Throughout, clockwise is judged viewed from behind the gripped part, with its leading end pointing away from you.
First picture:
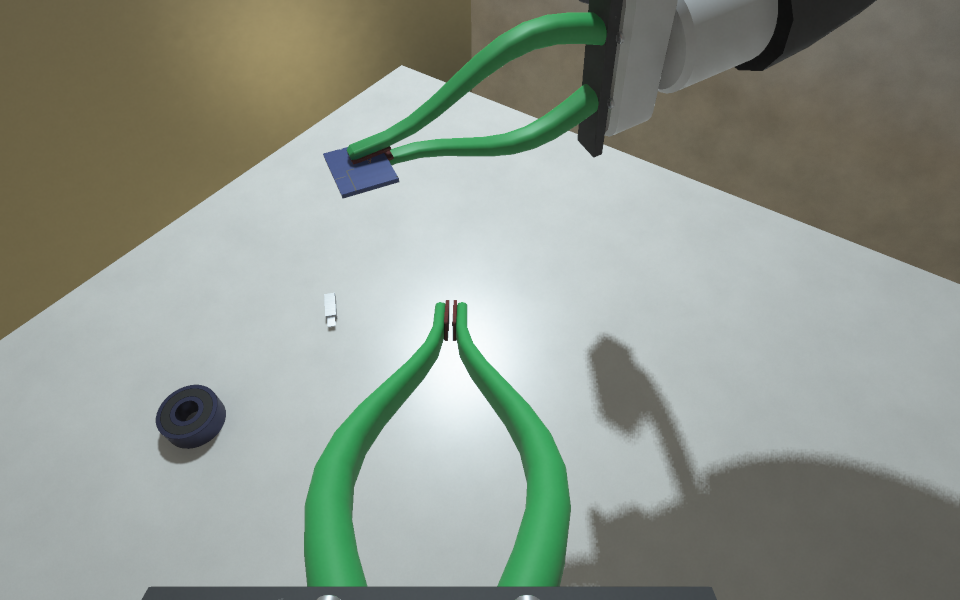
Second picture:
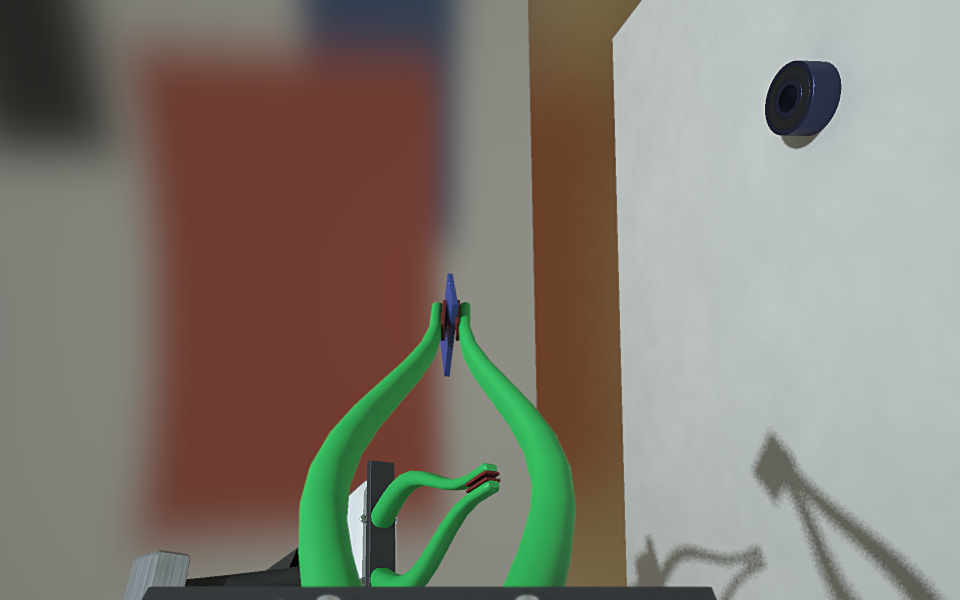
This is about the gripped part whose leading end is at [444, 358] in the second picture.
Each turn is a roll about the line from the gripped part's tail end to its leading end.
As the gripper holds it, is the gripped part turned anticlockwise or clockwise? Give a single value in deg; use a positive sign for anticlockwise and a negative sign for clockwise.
6.4
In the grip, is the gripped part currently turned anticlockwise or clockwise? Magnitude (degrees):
6.4° anticlockwise
